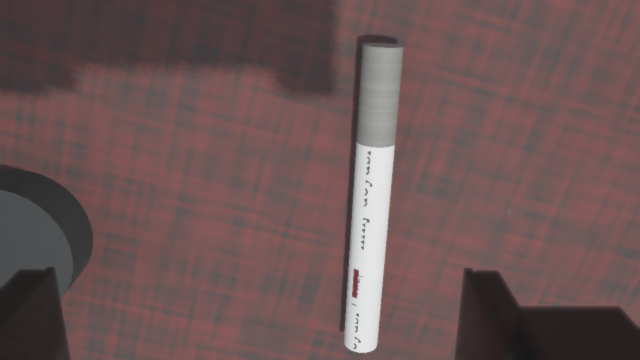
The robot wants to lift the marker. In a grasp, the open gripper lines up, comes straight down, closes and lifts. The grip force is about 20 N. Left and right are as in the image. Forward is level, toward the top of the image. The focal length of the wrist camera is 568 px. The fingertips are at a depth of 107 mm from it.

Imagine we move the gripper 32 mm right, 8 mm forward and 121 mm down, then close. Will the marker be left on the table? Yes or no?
Yes

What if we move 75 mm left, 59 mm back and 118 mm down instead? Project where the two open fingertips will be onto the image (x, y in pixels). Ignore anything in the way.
(23, 277) and (200, 277)

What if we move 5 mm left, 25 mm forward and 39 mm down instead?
(98, 133) and (409, 135)
